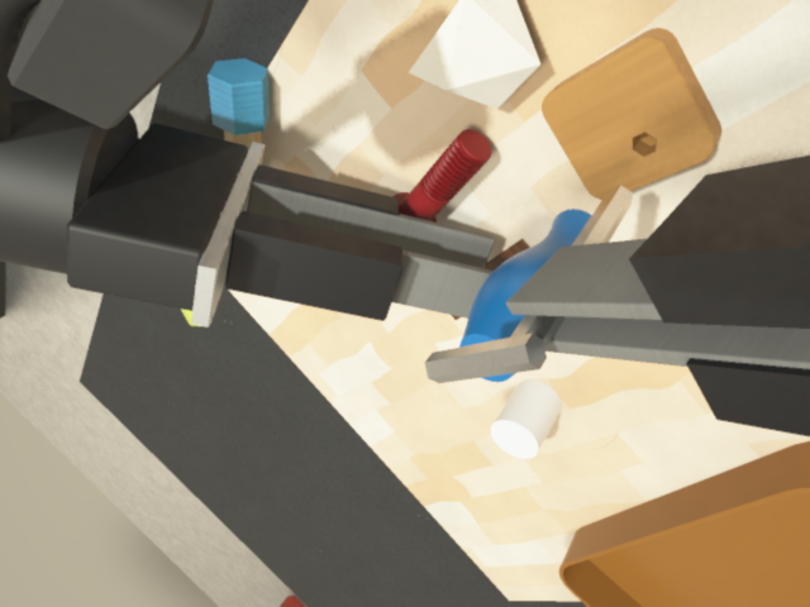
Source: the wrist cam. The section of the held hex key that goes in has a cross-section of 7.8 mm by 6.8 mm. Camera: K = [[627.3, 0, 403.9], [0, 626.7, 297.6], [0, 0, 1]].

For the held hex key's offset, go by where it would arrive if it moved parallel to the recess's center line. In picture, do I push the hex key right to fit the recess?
No
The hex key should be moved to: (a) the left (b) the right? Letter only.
a
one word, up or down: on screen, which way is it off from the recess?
up
